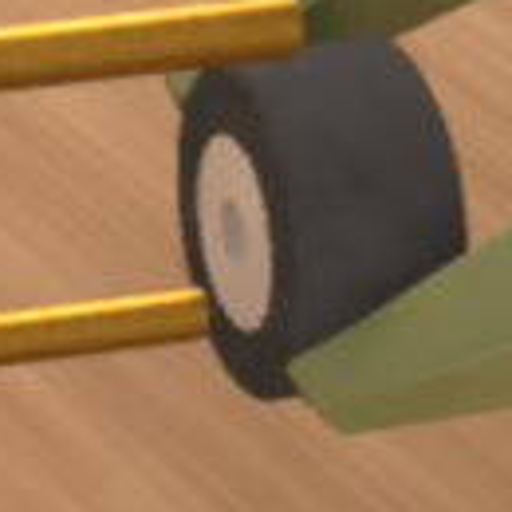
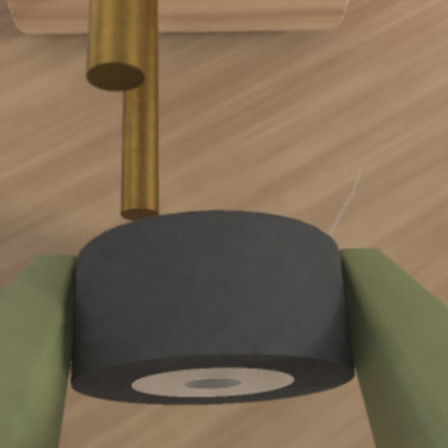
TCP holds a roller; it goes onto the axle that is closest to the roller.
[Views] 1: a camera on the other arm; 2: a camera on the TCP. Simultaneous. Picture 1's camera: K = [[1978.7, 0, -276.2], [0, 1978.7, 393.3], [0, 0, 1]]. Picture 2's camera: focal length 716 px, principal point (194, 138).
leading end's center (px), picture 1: (232, 233)
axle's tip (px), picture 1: (198, 313)
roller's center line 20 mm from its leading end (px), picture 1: (382, 208)
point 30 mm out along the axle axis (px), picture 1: (426, 283)
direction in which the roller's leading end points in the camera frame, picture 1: [-0.98, 0.17, -0.07]
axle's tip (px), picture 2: (139, 214)
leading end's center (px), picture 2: (207, 258)
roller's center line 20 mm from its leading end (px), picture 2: (212, 379)
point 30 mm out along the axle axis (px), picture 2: (138, 393)
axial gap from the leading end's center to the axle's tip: 8.3 mm
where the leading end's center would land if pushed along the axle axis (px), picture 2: (206, 212)
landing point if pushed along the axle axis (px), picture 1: (170, 241)

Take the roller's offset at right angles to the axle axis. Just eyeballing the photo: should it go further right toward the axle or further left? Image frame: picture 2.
It should go further left.

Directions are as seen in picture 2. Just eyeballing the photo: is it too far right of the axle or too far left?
It's too far right.

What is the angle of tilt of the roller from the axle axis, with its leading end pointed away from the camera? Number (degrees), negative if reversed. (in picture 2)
+3

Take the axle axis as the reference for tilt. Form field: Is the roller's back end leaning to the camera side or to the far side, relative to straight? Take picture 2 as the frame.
The back end leans 3° to the camera side.

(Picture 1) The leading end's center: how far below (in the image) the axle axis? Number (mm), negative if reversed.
-9.5

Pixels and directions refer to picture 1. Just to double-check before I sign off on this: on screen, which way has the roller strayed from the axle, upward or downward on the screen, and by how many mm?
Upward, 9.5 mm
